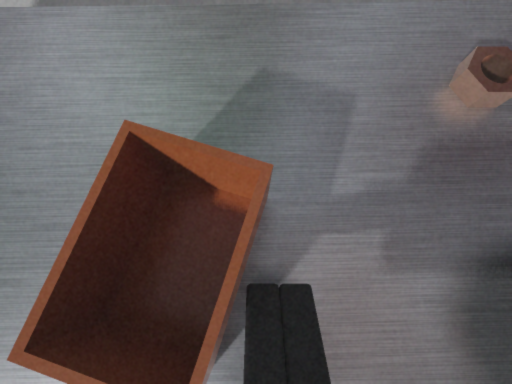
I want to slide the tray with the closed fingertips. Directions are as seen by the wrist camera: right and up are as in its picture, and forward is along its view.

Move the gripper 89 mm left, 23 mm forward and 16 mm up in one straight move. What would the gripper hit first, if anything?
The tray

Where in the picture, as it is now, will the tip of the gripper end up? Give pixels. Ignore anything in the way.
(100, 244)

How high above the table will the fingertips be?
15 mm

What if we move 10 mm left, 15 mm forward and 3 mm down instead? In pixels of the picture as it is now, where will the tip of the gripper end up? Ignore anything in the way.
(255, 286)

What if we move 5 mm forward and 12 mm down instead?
(277, 314)

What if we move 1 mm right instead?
(281, 291)
